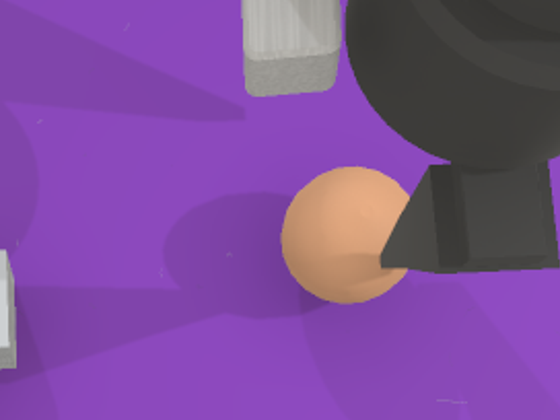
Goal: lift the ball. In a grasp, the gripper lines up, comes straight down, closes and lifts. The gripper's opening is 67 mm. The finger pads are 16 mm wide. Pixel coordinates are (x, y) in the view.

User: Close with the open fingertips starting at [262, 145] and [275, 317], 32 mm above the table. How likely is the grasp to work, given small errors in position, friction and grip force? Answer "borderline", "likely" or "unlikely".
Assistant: unlikely
